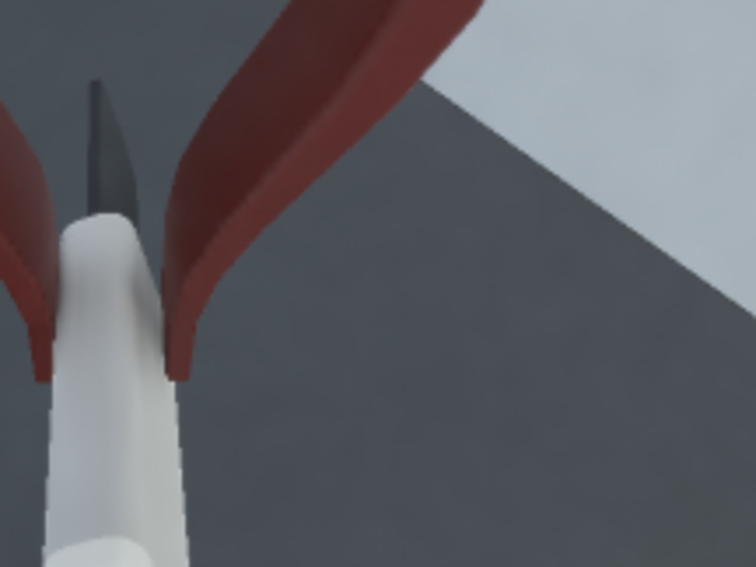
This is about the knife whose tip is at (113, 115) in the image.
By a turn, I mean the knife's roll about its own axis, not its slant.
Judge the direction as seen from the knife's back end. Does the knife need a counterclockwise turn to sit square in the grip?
No
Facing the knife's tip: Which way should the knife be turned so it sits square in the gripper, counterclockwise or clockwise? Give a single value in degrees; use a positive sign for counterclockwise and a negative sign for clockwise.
18
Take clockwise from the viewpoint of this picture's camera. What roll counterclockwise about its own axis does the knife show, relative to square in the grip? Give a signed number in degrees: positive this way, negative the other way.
18
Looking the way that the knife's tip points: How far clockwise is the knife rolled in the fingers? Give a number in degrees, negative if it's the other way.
-18
